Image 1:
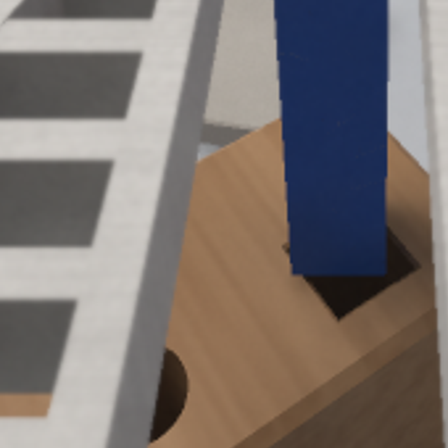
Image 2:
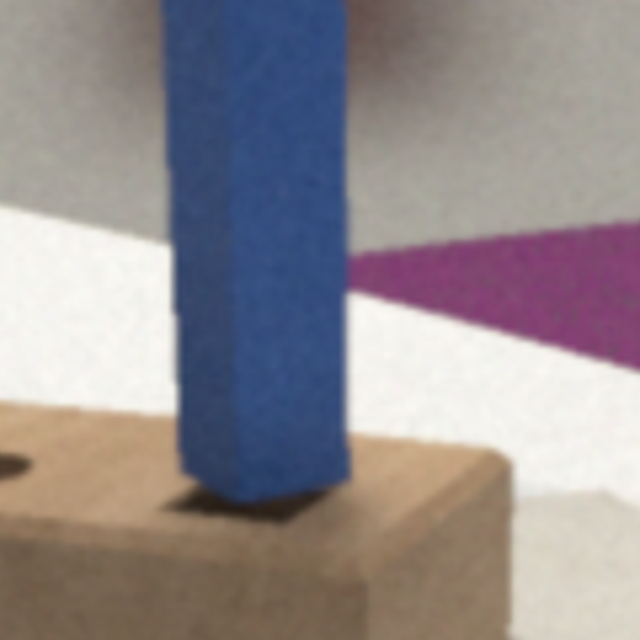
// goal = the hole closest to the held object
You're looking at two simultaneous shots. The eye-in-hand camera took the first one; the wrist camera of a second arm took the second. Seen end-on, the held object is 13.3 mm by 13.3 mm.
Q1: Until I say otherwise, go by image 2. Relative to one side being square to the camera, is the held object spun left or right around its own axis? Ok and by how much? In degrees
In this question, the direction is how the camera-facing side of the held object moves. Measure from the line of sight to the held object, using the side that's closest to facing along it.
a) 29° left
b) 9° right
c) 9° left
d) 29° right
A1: d
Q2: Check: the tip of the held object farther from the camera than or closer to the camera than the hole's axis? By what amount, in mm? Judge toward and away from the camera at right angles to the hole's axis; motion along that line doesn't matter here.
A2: farther, 2.8 mm
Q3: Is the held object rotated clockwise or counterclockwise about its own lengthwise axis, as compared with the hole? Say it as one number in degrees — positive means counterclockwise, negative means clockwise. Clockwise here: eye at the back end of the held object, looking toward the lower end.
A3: -36
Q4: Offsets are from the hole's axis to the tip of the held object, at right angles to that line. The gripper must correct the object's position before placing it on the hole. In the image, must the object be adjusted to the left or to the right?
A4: To the left
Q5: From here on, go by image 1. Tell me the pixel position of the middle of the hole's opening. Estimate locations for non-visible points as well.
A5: (350, 256)
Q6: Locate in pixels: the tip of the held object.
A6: (339, 234)
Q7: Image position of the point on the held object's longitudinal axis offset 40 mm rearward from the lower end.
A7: (334, 34)
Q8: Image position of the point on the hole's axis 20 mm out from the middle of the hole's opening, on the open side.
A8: (349, 164)
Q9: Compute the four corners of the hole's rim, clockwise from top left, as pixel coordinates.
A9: (286, 247), (361, 201), (416, 266), (338, 317)
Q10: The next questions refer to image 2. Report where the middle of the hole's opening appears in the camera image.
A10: (249, 497)
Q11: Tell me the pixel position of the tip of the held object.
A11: (263, 477)
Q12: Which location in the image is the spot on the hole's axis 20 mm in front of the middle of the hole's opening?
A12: (244, 310)
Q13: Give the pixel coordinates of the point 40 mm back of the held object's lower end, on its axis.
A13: (254, 98)
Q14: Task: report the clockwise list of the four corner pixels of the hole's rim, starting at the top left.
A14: (161, 509), (218, 474), (334, 486), (281, 523)
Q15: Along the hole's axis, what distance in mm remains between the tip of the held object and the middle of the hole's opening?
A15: 1.4 mm
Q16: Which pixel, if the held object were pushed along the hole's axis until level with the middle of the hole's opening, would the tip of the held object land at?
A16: (263, 489)
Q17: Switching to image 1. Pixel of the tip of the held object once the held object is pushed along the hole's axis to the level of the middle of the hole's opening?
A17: (339, 240)
